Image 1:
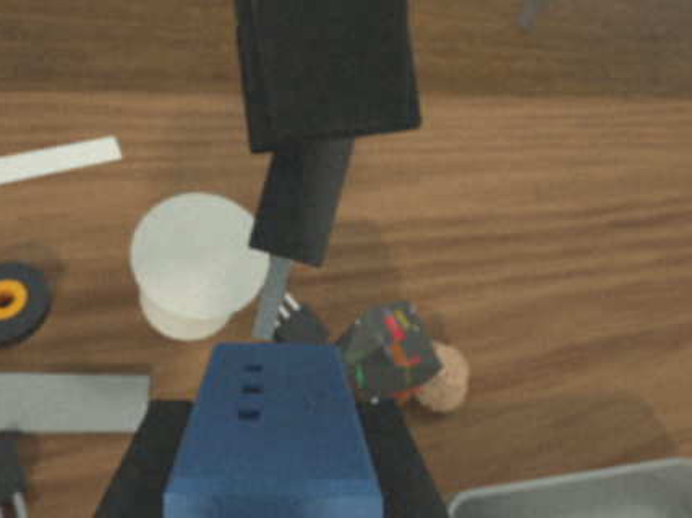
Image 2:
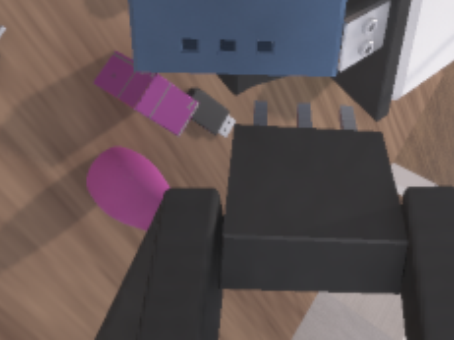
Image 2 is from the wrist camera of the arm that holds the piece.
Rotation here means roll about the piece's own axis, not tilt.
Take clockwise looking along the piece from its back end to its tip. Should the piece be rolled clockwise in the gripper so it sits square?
No

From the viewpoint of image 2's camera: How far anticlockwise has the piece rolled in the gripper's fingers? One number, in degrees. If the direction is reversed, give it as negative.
-6.1

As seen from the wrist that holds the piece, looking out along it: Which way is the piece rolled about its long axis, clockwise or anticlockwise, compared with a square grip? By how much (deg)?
Clockwise, 6.1°
